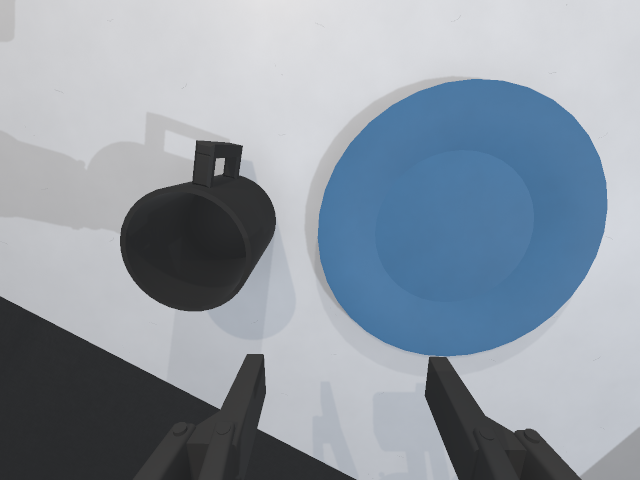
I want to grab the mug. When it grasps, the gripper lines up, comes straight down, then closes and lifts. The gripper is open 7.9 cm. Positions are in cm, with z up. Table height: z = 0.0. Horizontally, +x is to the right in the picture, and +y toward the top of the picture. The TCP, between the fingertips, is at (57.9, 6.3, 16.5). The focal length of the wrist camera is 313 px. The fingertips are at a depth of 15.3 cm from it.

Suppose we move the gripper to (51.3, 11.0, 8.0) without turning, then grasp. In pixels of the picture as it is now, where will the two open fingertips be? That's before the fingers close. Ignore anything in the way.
(191, 236) and (302, 237)

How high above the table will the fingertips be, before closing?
8.0 cm

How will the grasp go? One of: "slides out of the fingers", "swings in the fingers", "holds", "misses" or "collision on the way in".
holds
